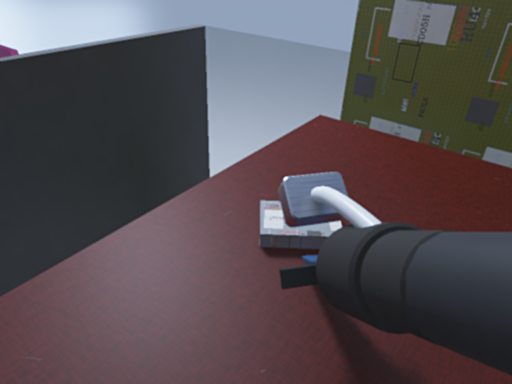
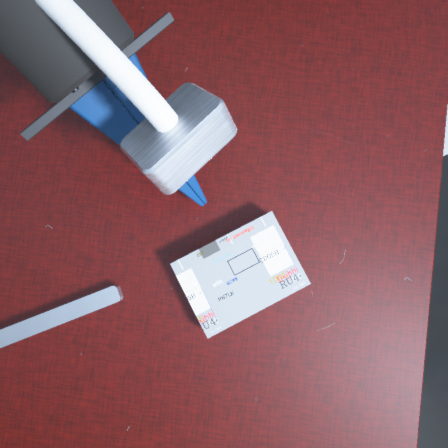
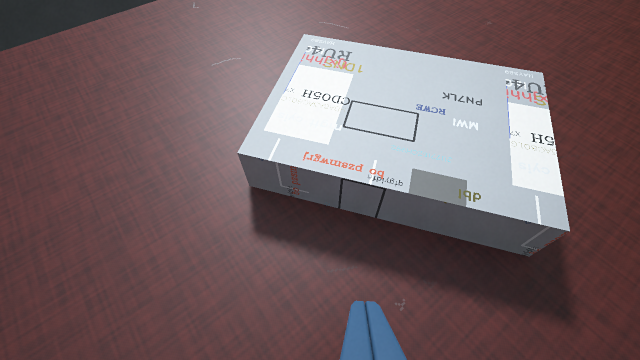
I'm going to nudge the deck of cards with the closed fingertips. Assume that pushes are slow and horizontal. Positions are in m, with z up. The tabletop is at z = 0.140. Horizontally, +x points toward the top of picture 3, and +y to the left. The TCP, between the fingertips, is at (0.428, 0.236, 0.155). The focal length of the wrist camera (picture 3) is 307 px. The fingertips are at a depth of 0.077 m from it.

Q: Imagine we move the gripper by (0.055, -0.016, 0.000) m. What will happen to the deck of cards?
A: It slides along with almost no turn.

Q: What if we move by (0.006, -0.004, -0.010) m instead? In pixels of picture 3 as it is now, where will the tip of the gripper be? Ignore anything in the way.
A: (372, 293)

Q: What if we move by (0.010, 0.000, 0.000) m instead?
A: (361, 268)
